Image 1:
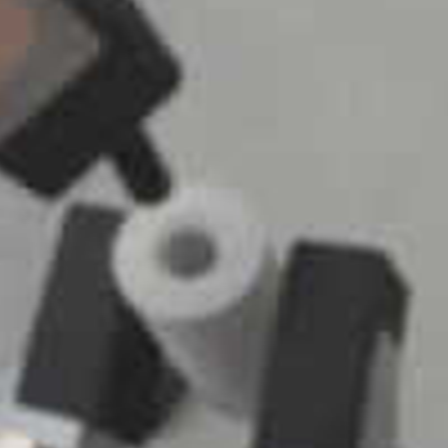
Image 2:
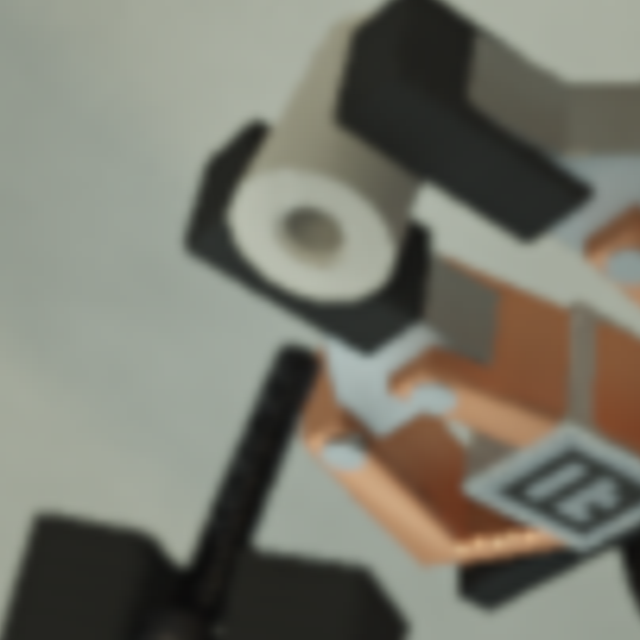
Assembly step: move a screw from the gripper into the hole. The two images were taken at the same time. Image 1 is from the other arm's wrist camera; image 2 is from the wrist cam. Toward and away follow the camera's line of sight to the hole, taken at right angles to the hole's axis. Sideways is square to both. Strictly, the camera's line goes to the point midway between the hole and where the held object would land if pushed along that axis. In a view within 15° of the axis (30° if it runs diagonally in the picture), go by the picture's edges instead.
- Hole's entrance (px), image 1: (187, 249)
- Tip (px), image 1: (151, 189)
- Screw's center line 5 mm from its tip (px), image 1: (131, 153)
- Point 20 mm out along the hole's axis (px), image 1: (111, 115)
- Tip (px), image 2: (299, 358)
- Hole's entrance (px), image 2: (311, 236)
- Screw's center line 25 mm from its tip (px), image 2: (199, 606)
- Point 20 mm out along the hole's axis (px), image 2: (234, 403)
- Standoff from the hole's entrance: 14 mm
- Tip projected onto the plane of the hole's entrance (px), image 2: (349, 242)
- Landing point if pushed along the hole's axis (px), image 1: (204, 277)
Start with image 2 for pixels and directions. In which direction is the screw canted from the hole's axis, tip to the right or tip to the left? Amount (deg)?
Left, 0.5°
